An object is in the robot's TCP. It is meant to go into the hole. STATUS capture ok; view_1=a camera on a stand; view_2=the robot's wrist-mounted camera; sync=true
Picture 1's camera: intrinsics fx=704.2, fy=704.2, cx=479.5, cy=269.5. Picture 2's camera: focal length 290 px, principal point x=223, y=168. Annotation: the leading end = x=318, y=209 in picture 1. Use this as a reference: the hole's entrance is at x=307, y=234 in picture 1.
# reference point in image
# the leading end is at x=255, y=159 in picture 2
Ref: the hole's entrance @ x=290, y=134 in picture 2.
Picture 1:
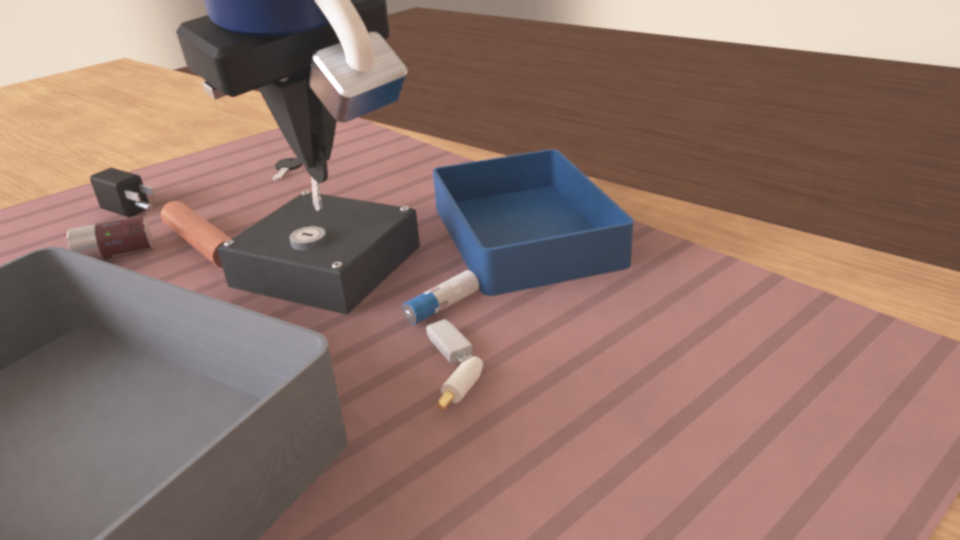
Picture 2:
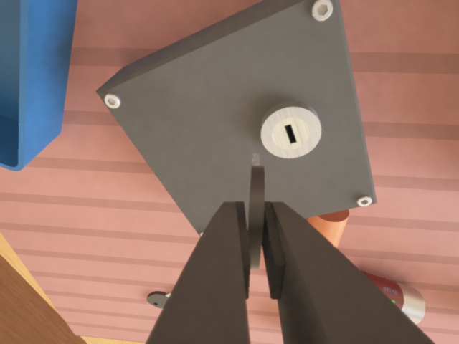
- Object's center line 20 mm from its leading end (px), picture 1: x=316, y=183
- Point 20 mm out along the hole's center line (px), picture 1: x=301, y=206
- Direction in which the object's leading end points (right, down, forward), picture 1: [-0.09, 0.77, 0.63]
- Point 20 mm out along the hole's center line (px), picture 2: x=295, y=165
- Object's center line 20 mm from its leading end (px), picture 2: x=255, y=186
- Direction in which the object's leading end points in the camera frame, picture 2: [0.11, -0.43, 0.90]
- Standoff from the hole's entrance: 11.5 mm
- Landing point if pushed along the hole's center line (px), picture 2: x=256, y=142
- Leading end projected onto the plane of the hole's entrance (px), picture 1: x=321, y=225
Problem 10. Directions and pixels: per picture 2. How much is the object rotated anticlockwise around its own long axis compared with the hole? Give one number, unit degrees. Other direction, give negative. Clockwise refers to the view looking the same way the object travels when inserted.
-24
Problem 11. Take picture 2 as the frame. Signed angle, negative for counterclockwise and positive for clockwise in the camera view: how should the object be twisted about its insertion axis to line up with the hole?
-24°
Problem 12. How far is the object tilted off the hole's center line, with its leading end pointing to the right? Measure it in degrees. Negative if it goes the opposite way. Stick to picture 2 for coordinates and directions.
-1
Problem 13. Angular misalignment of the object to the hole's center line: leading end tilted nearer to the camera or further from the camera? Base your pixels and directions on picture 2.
Further
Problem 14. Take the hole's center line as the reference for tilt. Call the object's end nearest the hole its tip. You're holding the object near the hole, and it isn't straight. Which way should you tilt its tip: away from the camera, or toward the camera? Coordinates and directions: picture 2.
toward
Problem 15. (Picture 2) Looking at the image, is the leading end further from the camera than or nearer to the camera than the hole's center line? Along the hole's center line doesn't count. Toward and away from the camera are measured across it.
Further
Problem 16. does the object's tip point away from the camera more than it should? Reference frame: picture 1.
yes
